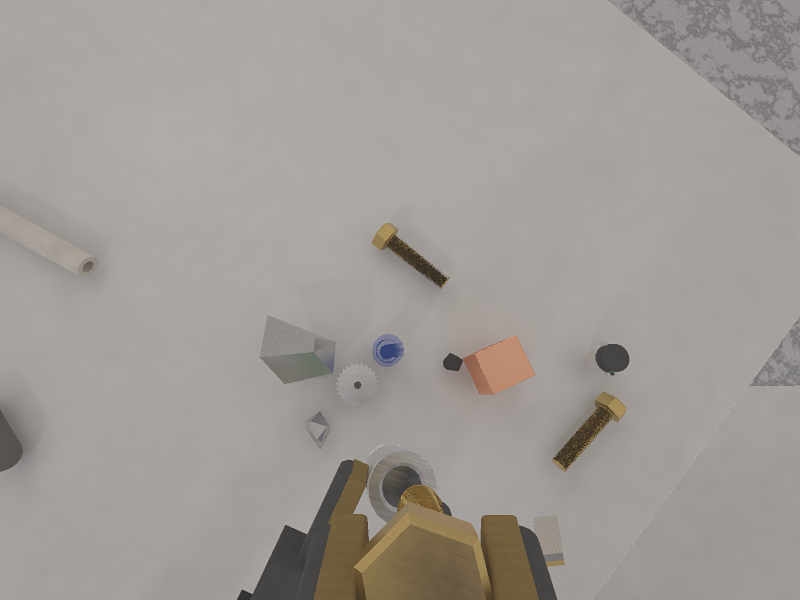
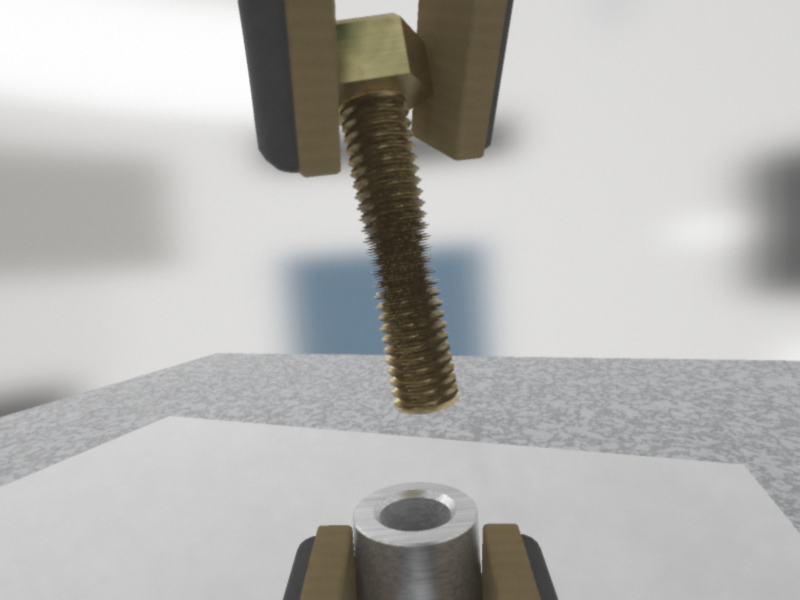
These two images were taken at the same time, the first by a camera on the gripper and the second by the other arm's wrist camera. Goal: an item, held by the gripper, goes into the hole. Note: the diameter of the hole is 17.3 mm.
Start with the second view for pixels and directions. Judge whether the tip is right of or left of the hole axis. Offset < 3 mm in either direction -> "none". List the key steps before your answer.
Tip at (427, 402), hole at (414, 508)
Gap along the axis ≈ 25.7 mm
Pushed straight in, it lands at (433, 510)
Its miss has a component of 18.4 px right
Scale that way ≈ 4.19 px/mm
Offset = 18.4 / 4.19 = 4.4 mm
=> right
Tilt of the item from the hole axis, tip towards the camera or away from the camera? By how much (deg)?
4° away
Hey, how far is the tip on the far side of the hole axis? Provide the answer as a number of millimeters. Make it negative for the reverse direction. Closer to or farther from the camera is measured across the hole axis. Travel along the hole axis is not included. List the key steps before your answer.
Tip at (427, 402), hole at (414, 508)
Gap along the axis ≈ 25.7 mm
Pushed straight in, it lands at (433, 510)
Its miss has a component of 3.0 px towards the camera
Scale that way ≈ 2.09 px/mm
Offset = 3.0 / 2.09 = 1.4 mm
=> -1.4
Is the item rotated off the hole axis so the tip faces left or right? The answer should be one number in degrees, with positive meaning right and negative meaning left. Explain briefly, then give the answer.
Tip at (427, 402)
50 mm back along its center line: (388, 191)
If it were straight, that would be at (415, 190)
The difference has a component of 27.0 px left
At about 4.33 px/mm, that's 27.0 / 4.33 = 6.2 mm
Its tail end leans asin(6.2 / 50) = 7° that way, so its tip points right
=> 7
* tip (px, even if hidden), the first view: (419, 506)
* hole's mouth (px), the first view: (402, 487)
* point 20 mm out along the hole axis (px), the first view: (408, 495)
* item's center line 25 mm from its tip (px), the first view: (420, 523)
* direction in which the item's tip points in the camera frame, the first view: [0.03, 0.26, 0.97]
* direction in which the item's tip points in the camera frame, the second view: [0.18, 0.98, 0.08]
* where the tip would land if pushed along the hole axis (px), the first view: (410, 495)
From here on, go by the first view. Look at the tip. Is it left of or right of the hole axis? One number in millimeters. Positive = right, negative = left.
3.4
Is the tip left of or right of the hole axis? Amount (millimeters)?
3.4 mm right
